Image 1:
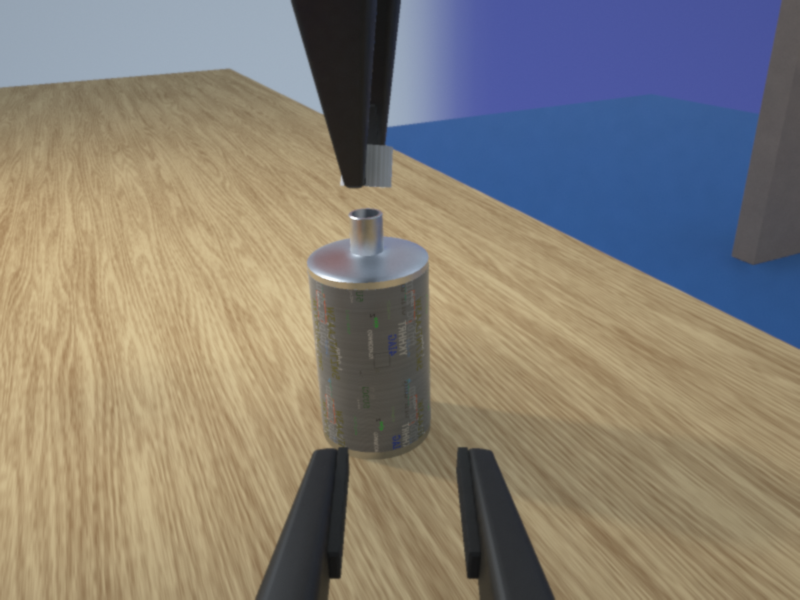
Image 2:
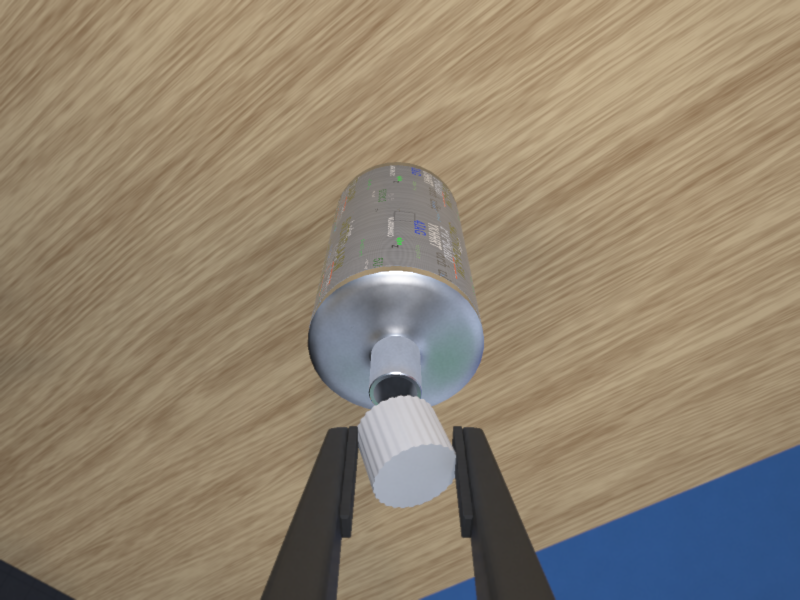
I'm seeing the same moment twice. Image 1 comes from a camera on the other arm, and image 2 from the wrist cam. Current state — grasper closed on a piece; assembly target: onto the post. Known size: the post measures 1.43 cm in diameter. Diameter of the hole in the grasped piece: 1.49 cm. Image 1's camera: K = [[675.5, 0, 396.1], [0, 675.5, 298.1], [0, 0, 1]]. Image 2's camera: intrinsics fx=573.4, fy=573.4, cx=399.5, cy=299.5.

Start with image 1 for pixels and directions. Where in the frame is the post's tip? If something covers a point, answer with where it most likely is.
(365, 213)
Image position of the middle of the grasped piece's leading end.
(366, 186)
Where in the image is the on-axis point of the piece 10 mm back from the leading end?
(366, 161)
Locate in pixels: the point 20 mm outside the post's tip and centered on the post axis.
(362, 166)
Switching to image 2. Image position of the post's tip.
(395, 393)
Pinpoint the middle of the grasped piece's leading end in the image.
(396, 427)
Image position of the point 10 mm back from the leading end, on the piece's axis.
(408, 456)
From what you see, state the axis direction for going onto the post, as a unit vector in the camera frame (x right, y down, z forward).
[0.00, -0.54, 0.84]
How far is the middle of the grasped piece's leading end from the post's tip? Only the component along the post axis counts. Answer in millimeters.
11.5 mm
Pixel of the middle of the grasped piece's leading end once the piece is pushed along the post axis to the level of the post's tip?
(396, 396)
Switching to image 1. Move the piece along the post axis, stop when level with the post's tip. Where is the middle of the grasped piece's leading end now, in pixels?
(367, 213)
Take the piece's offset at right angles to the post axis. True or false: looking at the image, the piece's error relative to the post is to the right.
True
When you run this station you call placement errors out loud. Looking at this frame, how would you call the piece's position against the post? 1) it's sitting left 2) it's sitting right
2
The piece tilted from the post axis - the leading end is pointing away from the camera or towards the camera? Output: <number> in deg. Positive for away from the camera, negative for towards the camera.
-17
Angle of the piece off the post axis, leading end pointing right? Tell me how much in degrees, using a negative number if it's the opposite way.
-5
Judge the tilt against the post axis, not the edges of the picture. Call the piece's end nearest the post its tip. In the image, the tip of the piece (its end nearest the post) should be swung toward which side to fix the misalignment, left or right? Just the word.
right
